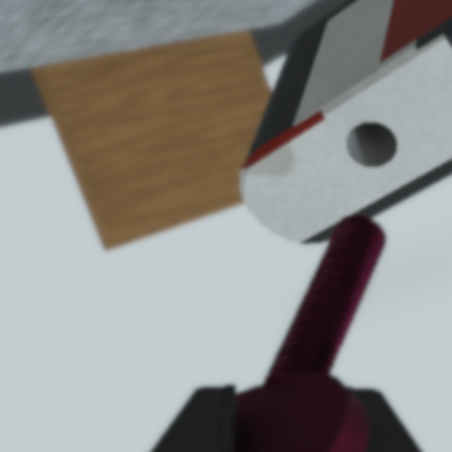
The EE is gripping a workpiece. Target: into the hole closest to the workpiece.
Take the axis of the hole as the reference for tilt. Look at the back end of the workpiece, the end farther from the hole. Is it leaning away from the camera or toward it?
Away
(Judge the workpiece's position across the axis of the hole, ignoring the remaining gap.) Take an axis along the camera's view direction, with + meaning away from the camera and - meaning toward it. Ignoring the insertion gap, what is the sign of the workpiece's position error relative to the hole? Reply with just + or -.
+
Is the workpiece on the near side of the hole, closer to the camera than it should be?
No
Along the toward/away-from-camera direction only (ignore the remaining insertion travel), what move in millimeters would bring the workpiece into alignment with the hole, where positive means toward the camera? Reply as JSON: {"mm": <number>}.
{"mm": 3.4}
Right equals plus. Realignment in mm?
-0.9 mm
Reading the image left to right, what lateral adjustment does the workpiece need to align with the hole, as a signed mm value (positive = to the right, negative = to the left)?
-0.9 mm
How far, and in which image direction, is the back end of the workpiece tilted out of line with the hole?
10° to the left
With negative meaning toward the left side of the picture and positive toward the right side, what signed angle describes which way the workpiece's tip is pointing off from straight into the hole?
+10°
